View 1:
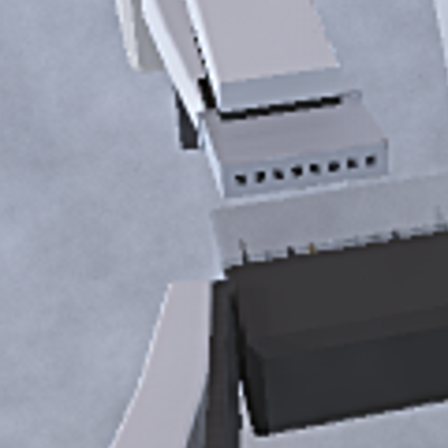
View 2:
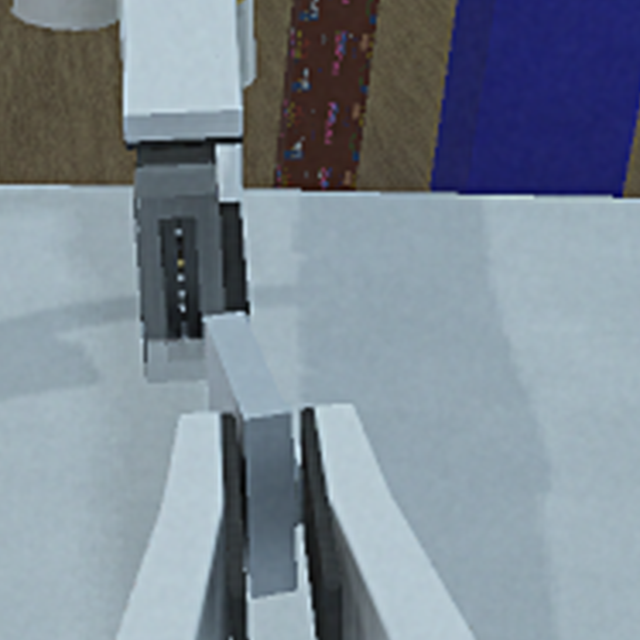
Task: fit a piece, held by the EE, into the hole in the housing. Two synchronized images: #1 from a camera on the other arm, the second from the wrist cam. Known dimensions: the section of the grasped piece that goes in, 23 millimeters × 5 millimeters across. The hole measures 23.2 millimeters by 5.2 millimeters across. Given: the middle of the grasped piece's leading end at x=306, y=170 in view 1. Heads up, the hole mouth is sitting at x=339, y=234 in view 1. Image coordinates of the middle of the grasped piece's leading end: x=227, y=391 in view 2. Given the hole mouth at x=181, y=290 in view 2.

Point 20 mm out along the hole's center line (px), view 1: x=307, y=156
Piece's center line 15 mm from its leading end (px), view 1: x=289, y=137
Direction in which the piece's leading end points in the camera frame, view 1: [0.23, 0.21, -0.95]
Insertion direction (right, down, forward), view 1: [0.25, 0.37, -0.89]
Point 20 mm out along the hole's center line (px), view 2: x=182, y=362
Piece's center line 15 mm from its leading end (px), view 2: x=252, y=458
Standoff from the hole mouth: 26.7 mm
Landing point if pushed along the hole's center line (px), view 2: x=221, y=293
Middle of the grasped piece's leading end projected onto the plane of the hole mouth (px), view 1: x=348, y=274
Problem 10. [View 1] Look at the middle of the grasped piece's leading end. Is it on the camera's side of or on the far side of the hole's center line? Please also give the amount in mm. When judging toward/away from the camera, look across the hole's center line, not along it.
5.7 mm to the far side
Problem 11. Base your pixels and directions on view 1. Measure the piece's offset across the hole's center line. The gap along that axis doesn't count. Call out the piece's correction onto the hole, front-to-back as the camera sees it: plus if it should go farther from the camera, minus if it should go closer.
-5.7 mm
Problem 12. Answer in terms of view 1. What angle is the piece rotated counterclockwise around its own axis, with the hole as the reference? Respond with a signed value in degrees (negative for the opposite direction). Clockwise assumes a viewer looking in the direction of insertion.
0
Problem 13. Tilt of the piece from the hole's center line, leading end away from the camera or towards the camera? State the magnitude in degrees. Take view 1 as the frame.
10° towards
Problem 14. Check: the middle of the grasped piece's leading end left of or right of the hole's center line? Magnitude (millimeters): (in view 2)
5.7 mm right
